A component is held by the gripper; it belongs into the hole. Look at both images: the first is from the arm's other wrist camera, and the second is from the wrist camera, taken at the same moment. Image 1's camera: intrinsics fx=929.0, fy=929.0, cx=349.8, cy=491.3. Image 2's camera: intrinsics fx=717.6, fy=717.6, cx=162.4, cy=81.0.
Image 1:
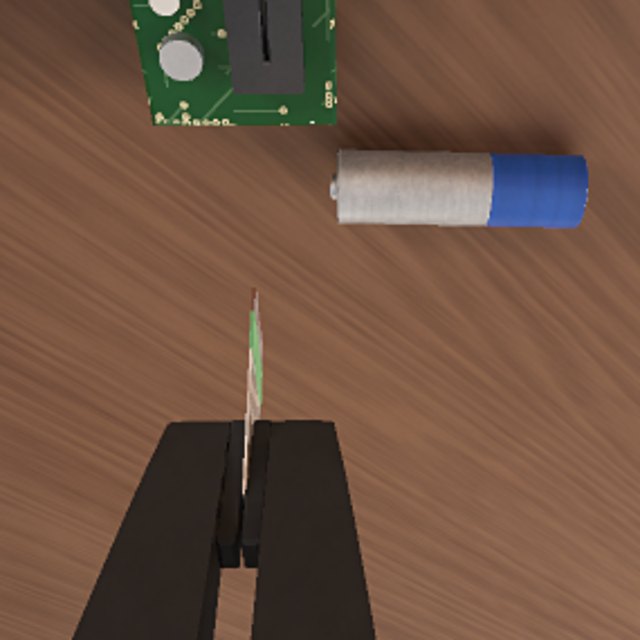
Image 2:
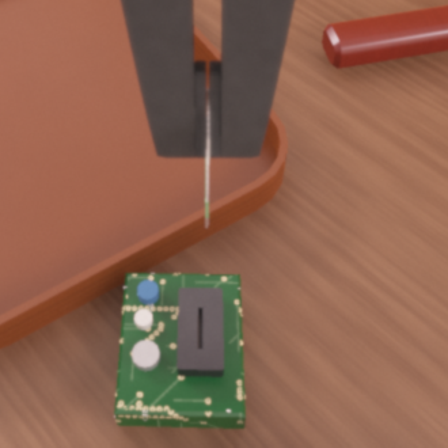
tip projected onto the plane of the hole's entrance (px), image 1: (276, 44)

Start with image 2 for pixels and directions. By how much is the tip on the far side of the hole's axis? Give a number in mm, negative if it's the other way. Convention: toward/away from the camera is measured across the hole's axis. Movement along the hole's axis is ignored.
-2.7

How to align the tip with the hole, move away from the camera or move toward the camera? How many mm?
away, 2.7 mm
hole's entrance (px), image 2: (200, 327)
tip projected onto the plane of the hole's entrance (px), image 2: (207, 336)
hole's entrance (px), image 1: (263, 29)
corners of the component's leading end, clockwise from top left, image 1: (252, 287), (256, 287), (263, 349), (259, 349)

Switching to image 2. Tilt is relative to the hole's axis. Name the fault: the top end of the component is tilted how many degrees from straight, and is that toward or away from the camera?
2 degrees toward the camera
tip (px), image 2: (206, 203)

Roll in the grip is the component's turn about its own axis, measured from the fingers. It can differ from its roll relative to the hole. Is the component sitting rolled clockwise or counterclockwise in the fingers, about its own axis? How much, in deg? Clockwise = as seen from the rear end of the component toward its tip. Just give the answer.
0 degrees

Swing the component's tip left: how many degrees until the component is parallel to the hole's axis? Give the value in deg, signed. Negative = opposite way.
-1
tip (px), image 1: (257, 319)
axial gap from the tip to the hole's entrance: 65.3 mm
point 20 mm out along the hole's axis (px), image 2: (199, 293)
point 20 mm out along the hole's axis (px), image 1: (258, 97)

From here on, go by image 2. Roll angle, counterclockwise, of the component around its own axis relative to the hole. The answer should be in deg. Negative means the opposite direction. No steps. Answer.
0

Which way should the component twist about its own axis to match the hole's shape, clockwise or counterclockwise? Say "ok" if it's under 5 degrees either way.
ok
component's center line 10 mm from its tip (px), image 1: (255, 380)

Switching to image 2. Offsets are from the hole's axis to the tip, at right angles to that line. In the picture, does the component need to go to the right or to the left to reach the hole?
It needs to go to the left.

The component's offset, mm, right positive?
1.9 mm
